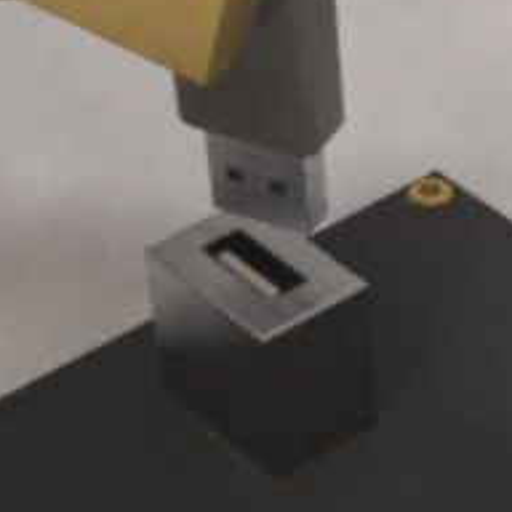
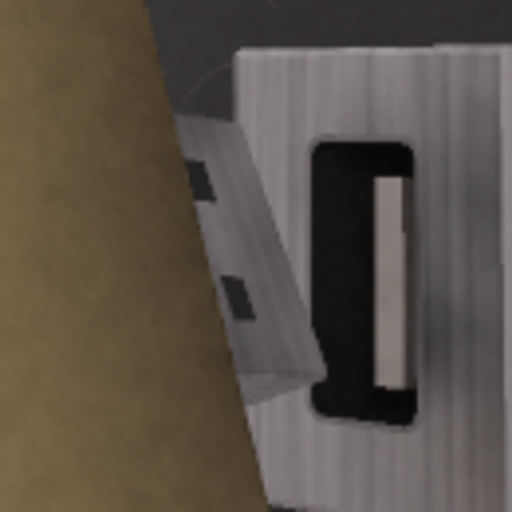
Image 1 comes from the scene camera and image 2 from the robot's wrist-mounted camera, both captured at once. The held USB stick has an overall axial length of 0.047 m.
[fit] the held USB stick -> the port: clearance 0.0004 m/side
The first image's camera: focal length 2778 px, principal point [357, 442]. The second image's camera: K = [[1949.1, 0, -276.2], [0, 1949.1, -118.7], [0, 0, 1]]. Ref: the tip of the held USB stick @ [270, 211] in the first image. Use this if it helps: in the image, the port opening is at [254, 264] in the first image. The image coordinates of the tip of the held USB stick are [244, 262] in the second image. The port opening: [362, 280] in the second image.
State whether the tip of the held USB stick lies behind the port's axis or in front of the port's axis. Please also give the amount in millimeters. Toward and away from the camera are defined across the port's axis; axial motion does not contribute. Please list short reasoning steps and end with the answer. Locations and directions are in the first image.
The first image: tip at [270, 211], port at [254, 264]
The second image: tip at [244, 262], port at [362, 280]
Let g be the gap along the axis, d the offset away from the first image's camera, and s the offset to the right in the first image
s ≈ 2.3 mm
In the first image it looks 5.5 mm out along the axis: 0.8 g + 0.61 d = 5.5
In the second image it looks -0.7 mm across the axis (down is positive): 0.8 d - 0.6 s = -0.7
Solving: g = 6.2 mm, d = 0.8 mm
Final answer: 0.8 mm behind

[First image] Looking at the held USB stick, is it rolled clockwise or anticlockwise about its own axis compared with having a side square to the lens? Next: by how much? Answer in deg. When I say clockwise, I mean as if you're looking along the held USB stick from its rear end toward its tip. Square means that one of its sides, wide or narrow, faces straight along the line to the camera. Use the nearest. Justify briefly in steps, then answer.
Across its tip, its midline runs from [222, 196] to [319, 225]
Square to the camera, that would run from [214, 216] to [326, 205]
So it's rolled about 33° clockwise
Final answer: 33 deg clockwise

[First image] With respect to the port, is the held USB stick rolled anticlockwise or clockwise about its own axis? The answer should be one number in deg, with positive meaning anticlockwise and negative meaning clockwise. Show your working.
Across its tip, its midline runs from [222, 196] to [319, 225]
Matched to the port, that would run from [237, 185] to [305, 237]
So it's rolled about 23° anticlockwise
Final answer: 23

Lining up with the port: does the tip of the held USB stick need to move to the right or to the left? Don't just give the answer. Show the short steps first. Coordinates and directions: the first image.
Tip at [270, 211], port at [254, 264]
Gap along the axis ≈ 6.3 mm
Pushed straight in, it lands at [275, 257]
Its miss has a component of 21.6 px to the right
Scale that way ≈ 9.22 px/mm
Offset = 21.6 / 9.22 = 2.3 mm
Final answer: left

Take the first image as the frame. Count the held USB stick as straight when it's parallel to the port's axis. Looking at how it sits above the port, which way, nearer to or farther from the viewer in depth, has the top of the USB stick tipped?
Toward the viewer

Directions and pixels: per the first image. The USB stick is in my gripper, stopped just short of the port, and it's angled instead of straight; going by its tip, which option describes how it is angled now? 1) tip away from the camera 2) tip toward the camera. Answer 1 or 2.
1

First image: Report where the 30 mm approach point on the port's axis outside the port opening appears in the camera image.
[229, 29]

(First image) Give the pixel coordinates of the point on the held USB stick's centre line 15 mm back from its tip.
[259, 98]

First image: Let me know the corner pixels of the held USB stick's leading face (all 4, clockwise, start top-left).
[233, 184], [329, 213], [309, 238], [212, 208]

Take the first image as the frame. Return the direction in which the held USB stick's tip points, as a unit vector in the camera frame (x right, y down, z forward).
[0.06, 0.72, 0.69]

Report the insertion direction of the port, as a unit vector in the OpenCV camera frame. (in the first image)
[0.06, 0.75, 0.66]

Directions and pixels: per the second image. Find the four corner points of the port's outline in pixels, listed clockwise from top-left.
[311, 141], [415, 142], [417, 428], [311, 414]

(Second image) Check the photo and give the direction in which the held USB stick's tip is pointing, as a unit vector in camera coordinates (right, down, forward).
[0.71, 0.18, 0.69]

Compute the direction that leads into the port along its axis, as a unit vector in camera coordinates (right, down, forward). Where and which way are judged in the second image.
[0.73, 0.14, 0.67]

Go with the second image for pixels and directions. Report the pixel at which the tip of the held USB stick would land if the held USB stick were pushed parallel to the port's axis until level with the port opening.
[316, 263]
